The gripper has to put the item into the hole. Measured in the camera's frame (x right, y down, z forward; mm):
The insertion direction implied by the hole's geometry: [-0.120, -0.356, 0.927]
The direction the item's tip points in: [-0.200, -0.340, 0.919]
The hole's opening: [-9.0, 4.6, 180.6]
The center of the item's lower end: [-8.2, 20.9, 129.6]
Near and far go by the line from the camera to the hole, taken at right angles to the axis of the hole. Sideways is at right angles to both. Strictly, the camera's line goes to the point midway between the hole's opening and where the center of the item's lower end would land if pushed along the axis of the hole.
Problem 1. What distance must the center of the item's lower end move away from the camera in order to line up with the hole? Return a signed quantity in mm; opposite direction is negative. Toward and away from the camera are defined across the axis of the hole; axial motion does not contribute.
+4

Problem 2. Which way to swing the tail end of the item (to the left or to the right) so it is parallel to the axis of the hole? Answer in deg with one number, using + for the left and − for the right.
+5

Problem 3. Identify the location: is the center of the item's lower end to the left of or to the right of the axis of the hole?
left
